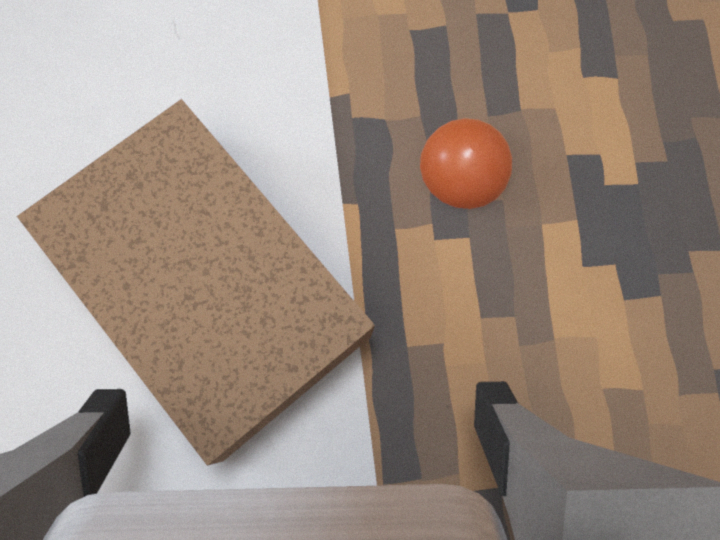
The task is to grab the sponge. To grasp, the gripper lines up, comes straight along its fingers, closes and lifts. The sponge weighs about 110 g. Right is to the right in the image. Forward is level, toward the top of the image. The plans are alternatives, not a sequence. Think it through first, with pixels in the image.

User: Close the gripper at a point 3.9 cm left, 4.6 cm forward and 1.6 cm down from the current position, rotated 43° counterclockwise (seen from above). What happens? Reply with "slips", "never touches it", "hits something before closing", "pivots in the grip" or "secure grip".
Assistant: Open fingertips: (63, 365) and (295, 161)
Their height above the table: 1.3 cm
Way in: clear.
The fingers overlap it by 1.8 cm from their tips.
Width at the pads: 6.0 cm
Once gripped, the pads press on it about 5° from head-on.
Weight: about 110 g
Center of mass: (202, 279)
The pads can hold that.
Answer: secure grip

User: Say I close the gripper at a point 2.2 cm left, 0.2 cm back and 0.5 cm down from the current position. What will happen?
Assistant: Open fingertips: (52, 420) and (392, 412)
Their height above the table: 2.4 cm
Way in: clear.
The fingers overlap it by 0.5 cm from their tips.
They meet a corner or a slope.
That's too steep for friction to hold.
Answer: It slips out of the fingers as they lift.

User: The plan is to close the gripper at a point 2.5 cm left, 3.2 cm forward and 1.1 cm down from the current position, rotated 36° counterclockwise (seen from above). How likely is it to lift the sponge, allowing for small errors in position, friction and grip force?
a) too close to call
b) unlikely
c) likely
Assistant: Open fingertips: (88, 396) and (348, 208)
Their height above the table: 1.8 cm
Way in: clear.
The fingers overlap it by 1.2 cm from their tips.
Width at the pads: 6.0 cm
Once gripped, the pads press on it head-on.
Weight: about 110 g
Center of mass: (202, 279)
The pads can hold that.
Answer: c

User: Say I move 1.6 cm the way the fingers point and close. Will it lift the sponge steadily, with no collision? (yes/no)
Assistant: Open fingertips: (145, 385) and (463, 379)
Their height above the table: 1.5 cm
Way in: a finger hits the sponge at (138, 369).
Answer: no

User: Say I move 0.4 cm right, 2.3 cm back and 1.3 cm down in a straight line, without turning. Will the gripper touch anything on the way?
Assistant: Path of the gripper's tip: (303, 408) to (317, 492)
Height above the table: 2.9 cm to 1.6 cm
Nothing is in the way.
Answer: No.

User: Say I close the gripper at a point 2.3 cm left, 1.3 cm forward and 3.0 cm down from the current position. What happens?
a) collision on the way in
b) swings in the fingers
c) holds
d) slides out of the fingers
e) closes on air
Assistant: Open fingertips: (89, 373) and (384, 367)
Their height above the table: -0.2 cm
Way in: a finger hits the table at (81, 399).
Answer: a
